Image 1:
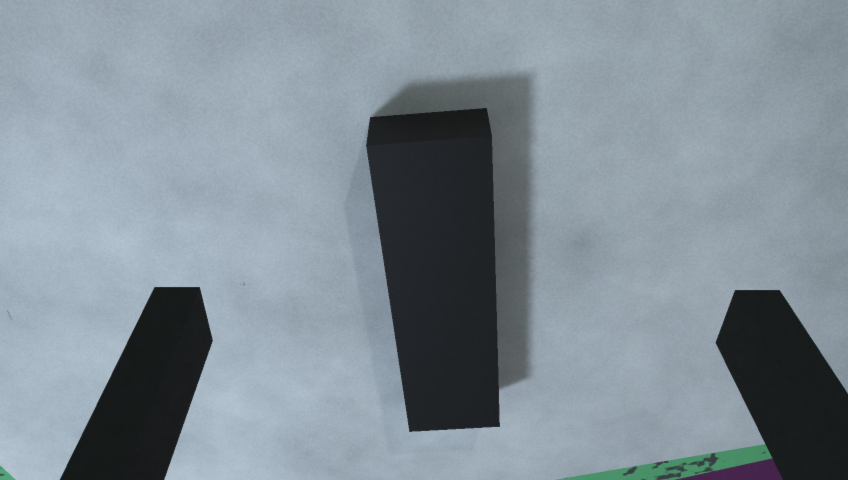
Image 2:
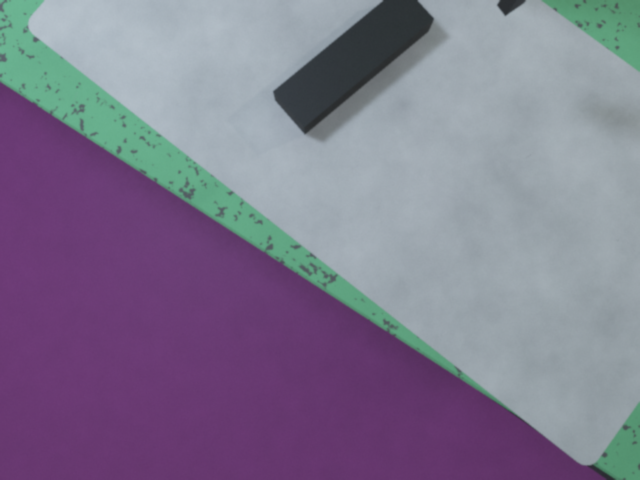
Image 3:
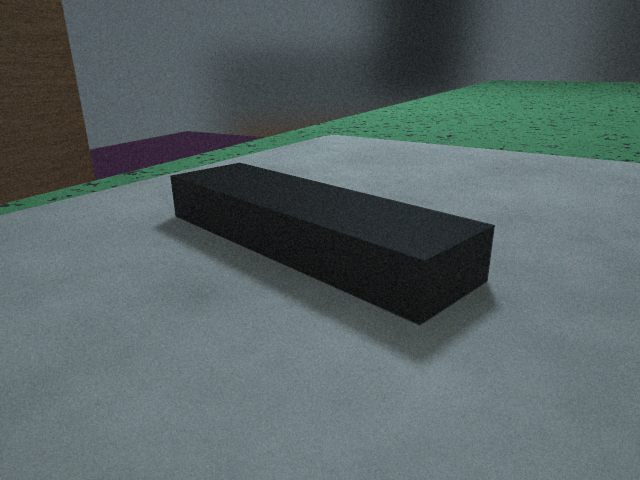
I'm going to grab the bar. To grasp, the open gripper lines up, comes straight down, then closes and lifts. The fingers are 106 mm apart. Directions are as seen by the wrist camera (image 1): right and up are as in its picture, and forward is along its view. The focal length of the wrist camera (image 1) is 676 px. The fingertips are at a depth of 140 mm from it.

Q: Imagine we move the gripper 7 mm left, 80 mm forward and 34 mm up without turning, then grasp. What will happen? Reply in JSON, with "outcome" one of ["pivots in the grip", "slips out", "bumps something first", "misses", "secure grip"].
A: {"outcome": "secure grip"}

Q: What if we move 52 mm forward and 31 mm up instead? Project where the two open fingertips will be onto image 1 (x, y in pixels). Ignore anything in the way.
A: [267, 180] and [641, 182]

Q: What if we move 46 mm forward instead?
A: [262, 291] and [648, 293]

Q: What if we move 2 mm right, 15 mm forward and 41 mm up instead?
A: [237, 120] and [700, 124]

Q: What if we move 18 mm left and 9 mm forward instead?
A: [139, 304] and [621, 306]

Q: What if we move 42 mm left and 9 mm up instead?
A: [4, 266] and [519, 268]

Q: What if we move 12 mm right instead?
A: [267, 308] and [779, 311]
